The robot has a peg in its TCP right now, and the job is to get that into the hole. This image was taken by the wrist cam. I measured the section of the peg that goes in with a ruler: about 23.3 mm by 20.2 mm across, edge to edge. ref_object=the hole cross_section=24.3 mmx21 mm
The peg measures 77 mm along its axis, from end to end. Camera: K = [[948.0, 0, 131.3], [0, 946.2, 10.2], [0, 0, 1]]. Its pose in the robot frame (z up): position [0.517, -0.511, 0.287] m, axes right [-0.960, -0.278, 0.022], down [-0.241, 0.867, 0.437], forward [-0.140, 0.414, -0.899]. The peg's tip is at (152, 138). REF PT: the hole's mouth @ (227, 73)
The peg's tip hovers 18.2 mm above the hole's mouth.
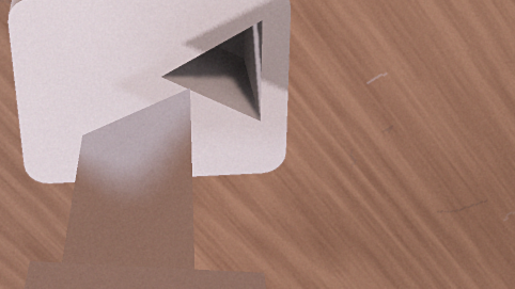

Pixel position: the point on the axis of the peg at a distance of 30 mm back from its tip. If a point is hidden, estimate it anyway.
(147, 240)
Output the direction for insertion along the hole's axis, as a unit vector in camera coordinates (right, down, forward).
[-0.02, -0.44, 0.90]
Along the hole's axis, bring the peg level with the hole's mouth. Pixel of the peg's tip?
(148, 90)
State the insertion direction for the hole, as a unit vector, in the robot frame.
[0.00, 0.00, -1.00]
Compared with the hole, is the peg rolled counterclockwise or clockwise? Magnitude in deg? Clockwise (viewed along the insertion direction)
Clockwise, 4°
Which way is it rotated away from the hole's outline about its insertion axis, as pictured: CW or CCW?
CW
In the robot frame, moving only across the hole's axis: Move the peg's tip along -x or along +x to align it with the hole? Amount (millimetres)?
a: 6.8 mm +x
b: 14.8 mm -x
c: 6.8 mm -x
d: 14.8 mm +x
b
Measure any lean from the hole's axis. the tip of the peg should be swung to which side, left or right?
left
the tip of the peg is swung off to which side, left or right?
right
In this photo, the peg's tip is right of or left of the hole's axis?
Left
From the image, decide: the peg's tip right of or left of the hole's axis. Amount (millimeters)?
Left, 16.9 mm
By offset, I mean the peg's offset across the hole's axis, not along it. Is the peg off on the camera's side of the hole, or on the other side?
the other side
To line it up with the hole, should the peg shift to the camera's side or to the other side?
the camera's side
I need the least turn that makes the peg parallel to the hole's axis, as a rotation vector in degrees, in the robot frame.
[1, -4, 0]
